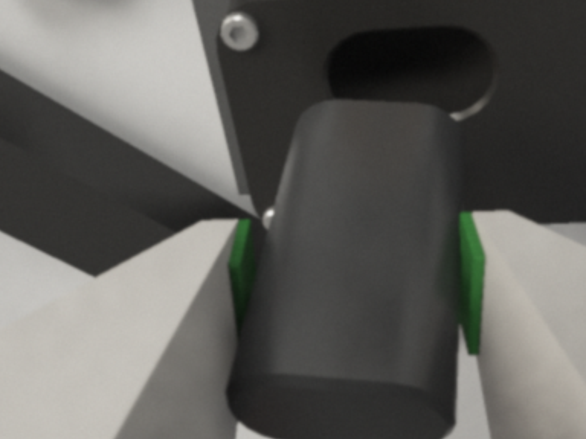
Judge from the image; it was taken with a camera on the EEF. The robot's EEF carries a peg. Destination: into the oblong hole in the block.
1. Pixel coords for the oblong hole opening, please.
[410, 77]
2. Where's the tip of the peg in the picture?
[380, 136]
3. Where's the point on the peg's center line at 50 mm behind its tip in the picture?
[346, 366]
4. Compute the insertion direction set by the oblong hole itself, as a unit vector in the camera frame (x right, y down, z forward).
[0.03, -0.67, 0.75]
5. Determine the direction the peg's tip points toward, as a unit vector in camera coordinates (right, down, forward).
[0.11, -0.75, 0.66]
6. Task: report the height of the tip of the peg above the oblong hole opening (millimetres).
13.7 mm
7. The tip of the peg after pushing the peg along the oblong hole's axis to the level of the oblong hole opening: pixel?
[381, 98]
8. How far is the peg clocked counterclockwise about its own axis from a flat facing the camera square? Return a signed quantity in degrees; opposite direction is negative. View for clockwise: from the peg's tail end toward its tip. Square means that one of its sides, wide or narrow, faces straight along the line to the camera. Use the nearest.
+7.2
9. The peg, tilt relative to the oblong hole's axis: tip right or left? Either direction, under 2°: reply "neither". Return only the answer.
right
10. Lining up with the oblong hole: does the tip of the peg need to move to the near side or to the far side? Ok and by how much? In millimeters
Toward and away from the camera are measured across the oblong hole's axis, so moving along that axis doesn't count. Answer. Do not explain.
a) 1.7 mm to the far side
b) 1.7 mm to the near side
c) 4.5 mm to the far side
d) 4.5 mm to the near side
d
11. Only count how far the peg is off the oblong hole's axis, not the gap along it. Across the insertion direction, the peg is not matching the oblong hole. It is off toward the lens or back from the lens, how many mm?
Back from the lens, 4.5 mm.
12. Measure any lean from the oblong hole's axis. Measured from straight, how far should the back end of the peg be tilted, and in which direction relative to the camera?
6.7°, toward the camera
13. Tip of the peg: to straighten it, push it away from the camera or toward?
Away
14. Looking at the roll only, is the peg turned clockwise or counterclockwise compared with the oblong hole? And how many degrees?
clockwise, 3.5°
